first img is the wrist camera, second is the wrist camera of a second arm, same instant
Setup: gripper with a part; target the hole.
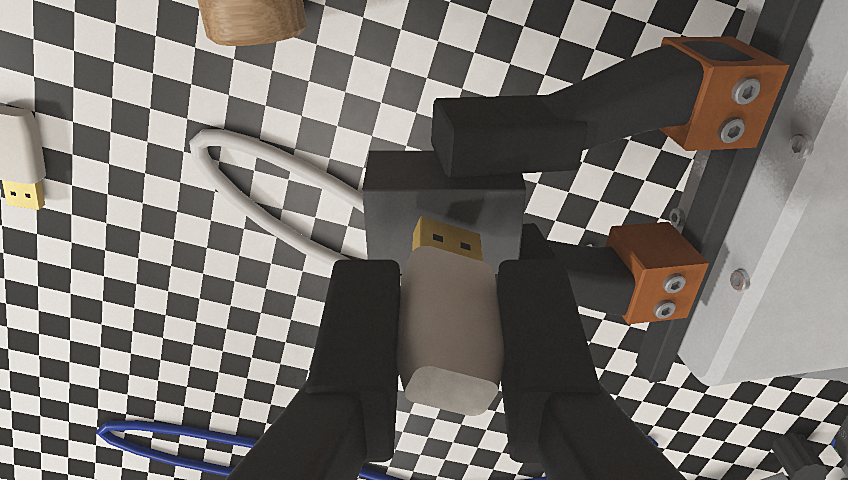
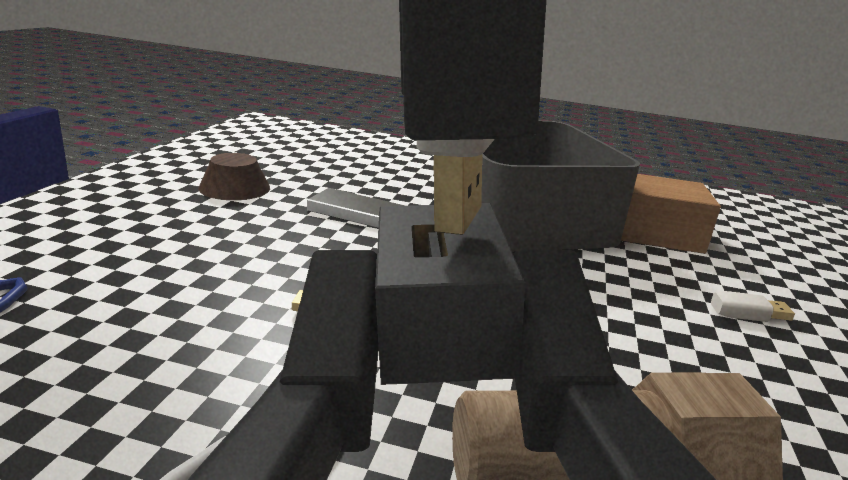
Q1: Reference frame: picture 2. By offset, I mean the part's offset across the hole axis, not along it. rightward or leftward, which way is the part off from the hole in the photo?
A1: rightward
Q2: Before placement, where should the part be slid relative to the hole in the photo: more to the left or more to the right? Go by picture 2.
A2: It should be slid more to the left.
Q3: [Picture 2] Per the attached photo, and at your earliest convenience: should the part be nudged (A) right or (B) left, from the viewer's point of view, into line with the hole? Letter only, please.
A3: B
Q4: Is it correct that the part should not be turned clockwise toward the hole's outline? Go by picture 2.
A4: Yes
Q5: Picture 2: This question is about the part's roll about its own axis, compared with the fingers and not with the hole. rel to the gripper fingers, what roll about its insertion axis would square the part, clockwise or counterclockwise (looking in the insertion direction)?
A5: counterclockwise
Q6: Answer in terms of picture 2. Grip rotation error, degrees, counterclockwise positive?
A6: -20.4°
